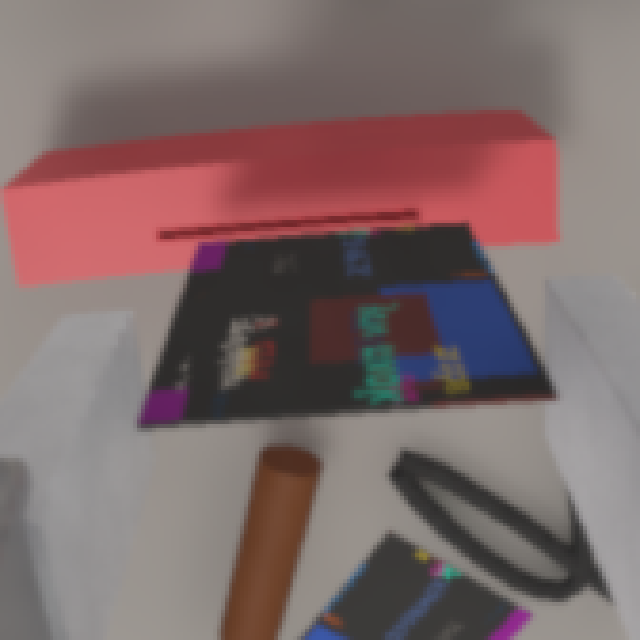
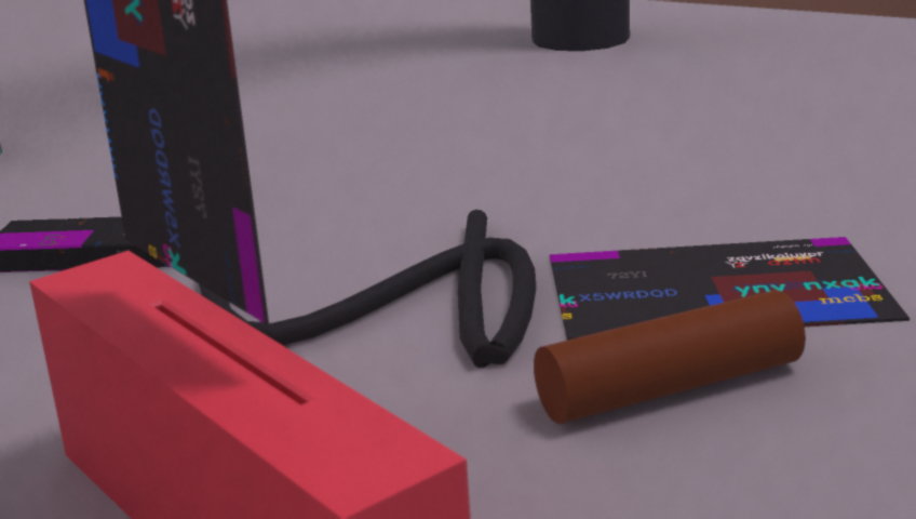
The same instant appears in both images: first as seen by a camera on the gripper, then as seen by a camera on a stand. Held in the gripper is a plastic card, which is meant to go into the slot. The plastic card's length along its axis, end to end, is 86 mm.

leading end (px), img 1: [333, 233]
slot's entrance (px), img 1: [288, 224]
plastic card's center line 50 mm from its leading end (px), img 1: [340, 316]
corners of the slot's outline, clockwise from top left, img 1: [162, 232], [414, 211], [415, 218], [163, 239]
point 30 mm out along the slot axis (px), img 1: [285, 265]
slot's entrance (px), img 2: [225, 347]
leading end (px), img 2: [191, 278]
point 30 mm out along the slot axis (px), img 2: [202, 192]
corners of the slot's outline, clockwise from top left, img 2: [155, 305], [162, 302], [307, 397], [299, 400]
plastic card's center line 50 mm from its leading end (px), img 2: [149, 7]
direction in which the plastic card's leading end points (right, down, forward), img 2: [0.06, 0.92, 0.39]
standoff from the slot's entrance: 11 mm
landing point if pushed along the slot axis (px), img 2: [199, 332]
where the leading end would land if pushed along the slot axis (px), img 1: [331, 219]
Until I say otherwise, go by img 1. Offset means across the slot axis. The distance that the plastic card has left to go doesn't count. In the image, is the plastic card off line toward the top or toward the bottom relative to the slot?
Toward the top
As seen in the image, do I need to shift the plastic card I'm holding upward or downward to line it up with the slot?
downward
